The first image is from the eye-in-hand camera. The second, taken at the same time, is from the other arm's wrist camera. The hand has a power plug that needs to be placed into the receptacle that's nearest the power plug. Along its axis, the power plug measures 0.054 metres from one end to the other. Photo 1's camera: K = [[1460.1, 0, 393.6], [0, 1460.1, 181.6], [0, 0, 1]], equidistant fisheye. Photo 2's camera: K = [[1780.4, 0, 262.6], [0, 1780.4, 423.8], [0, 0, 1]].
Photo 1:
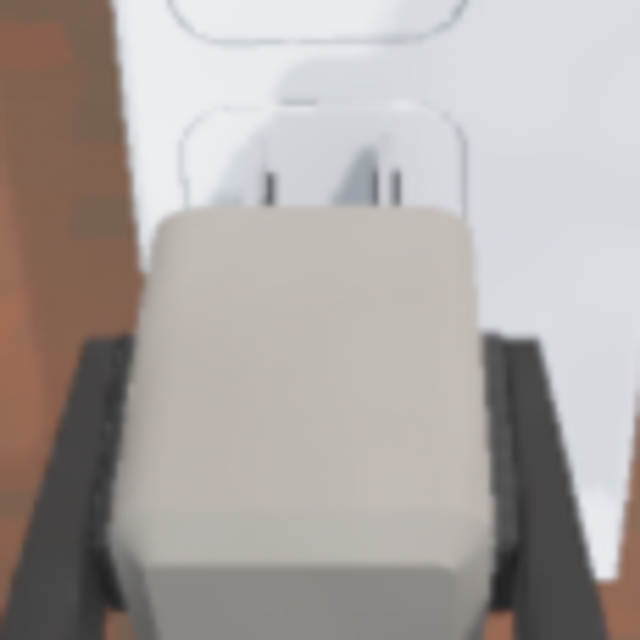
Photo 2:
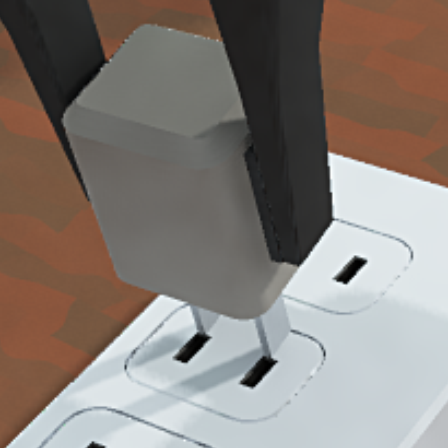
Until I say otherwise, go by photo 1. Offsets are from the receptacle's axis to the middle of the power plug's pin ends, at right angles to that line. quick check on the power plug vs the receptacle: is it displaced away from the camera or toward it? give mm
toward the camera, 6.3 mm
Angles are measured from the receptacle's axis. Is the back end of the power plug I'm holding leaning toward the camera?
No.
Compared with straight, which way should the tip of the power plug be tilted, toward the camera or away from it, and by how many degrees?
Away from the camera, 11°
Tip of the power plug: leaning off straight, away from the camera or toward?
Toward
